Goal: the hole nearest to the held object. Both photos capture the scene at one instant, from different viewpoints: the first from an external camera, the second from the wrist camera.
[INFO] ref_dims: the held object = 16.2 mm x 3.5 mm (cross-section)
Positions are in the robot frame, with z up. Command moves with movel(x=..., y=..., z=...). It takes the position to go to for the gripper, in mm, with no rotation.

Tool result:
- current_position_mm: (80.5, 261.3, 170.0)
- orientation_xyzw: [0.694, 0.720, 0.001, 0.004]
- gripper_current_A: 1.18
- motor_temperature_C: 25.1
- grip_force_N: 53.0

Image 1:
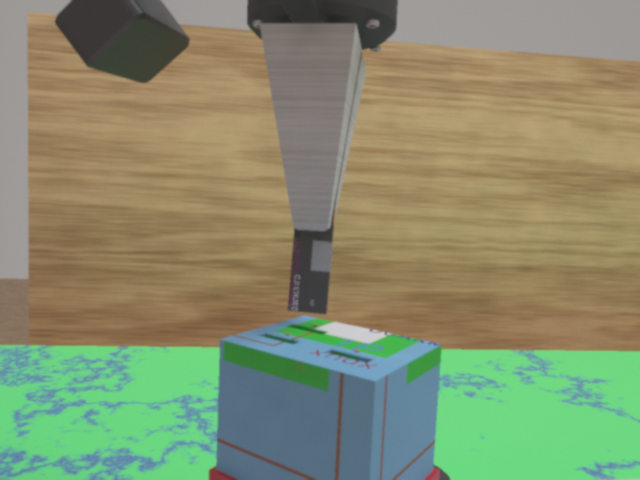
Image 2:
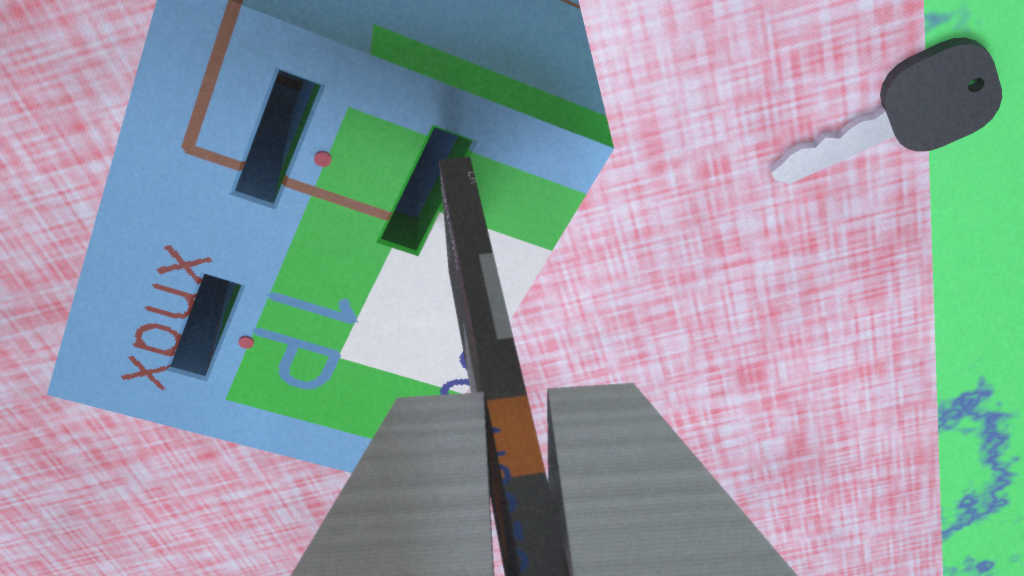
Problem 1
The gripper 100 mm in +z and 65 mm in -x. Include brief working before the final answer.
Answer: Now at (80.5, 261.3, 170.0)
Move by (-65.0, 0.0, 100.0)
x: 80.5 - 65.0 = 15.5
y: 261.3 + 0.0 = 261.3
z: 170.0 + 100.0 = 270.0
So: movel(x=15.5, y=261.3, z=270.0)
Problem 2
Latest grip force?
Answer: 53.0 N
